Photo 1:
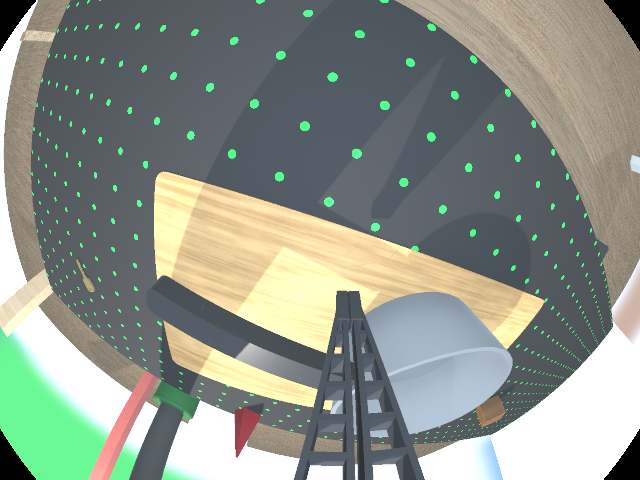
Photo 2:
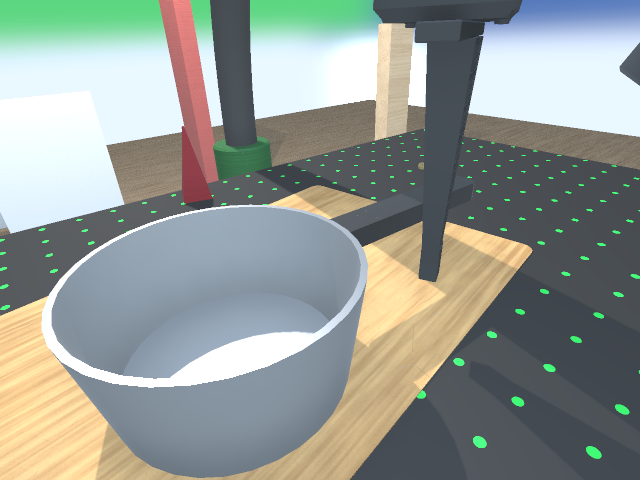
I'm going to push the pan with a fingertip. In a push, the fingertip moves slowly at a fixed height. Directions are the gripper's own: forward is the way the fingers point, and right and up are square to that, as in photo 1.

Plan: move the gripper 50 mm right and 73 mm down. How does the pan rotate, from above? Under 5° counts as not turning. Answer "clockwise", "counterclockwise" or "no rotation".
no rotation

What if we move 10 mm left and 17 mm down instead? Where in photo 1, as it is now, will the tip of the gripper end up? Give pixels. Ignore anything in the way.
(328, 320)

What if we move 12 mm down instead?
(345, 313)

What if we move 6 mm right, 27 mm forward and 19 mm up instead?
(357, 245)

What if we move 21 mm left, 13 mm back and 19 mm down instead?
(306, 337)
